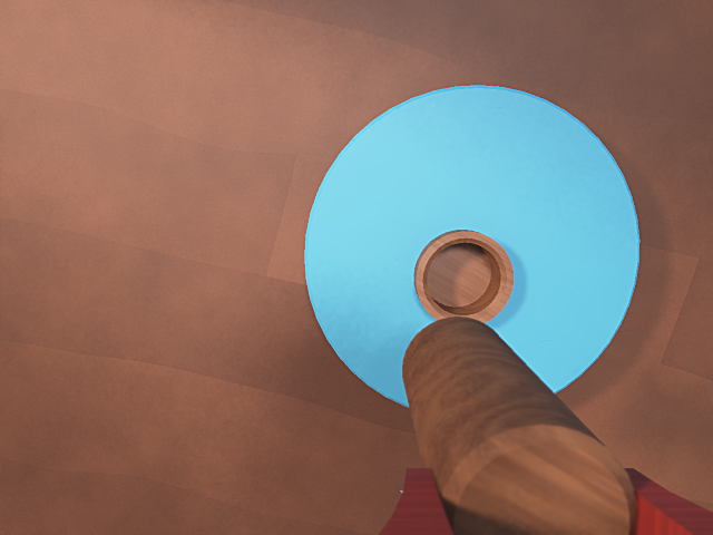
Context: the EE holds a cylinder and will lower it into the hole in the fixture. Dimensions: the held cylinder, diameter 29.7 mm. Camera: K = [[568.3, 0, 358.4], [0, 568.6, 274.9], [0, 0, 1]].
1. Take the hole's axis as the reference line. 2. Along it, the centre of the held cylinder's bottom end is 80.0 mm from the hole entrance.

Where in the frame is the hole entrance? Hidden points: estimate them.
x=464, y=280

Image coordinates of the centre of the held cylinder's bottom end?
x=455, y=367

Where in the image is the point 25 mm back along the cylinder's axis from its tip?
x=473, y=400

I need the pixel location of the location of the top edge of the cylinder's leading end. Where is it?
x=456, y=322

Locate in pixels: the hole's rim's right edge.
x=502, y=280

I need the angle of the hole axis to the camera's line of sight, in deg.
14

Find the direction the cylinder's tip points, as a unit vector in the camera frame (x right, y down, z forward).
[0.00, -0.15, 0.99]

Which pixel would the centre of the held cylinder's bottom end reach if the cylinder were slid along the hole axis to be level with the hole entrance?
x=422, y=307

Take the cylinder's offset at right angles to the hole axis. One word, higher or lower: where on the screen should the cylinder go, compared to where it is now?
higher

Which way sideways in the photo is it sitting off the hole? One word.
left
